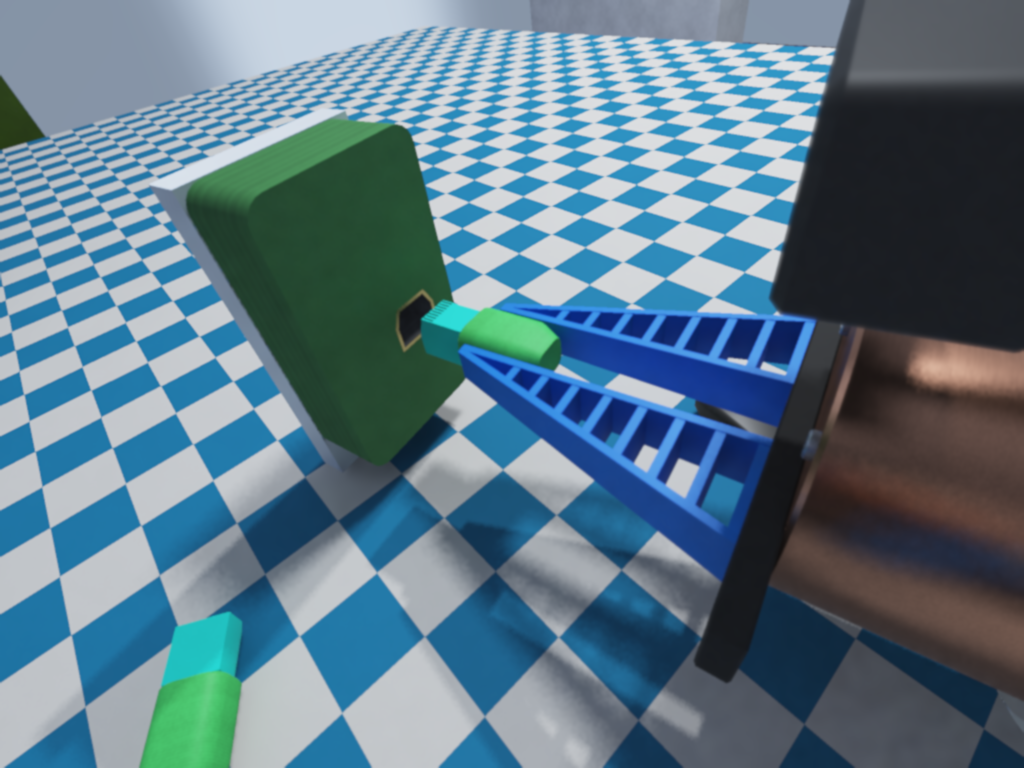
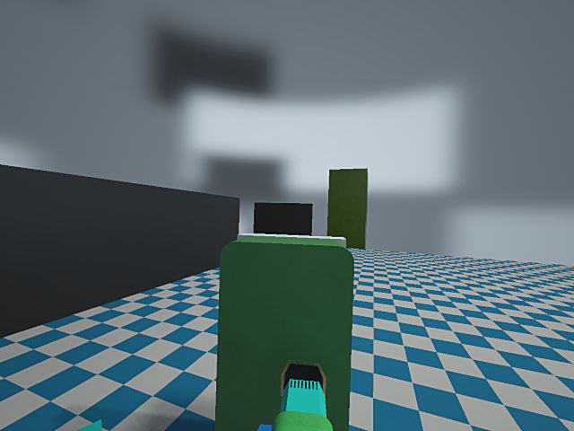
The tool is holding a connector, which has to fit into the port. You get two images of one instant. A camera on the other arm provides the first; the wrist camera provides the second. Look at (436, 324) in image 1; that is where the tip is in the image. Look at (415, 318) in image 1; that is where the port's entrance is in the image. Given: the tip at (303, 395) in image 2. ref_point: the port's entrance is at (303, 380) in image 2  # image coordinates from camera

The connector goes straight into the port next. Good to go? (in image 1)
Yes. It's lined up and straight, so push it straight in.
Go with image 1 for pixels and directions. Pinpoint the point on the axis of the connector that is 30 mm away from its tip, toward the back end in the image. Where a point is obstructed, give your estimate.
(522, 352)
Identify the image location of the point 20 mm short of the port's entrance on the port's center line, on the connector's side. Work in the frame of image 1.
(468, 335)
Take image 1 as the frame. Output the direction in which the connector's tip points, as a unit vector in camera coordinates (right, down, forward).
[-0.83, -0.30, 0.47]
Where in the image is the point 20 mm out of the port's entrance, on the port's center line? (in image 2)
(301, 427)
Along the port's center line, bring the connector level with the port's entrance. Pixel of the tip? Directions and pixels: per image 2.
(304, 380)
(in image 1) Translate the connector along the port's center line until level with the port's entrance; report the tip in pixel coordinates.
(416, 318)
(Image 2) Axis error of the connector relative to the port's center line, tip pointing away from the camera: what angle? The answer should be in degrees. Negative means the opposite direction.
0
